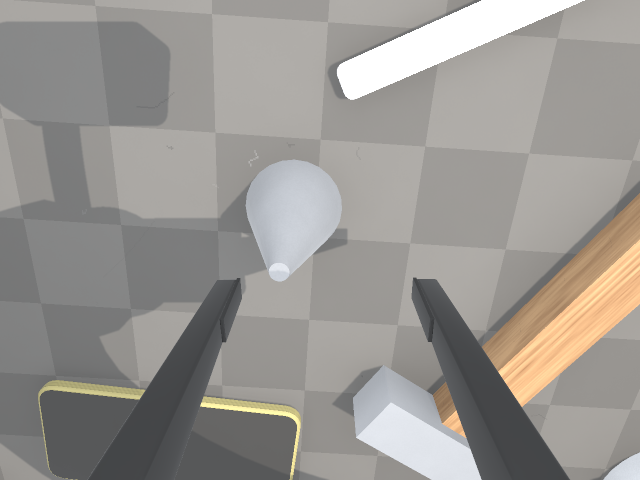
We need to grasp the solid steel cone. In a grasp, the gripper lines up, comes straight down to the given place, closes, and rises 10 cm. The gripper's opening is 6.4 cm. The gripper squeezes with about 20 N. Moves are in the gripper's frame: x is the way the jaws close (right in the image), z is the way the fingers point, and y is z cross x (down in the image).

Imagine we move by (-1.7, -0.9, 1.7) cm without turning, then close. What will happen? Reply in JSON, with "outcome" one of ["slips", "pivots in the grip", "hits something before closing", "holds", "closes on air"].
{"outcome": "holds"}

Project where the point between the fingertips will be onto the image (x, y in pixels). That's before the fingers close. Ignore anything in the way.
(285, 249)
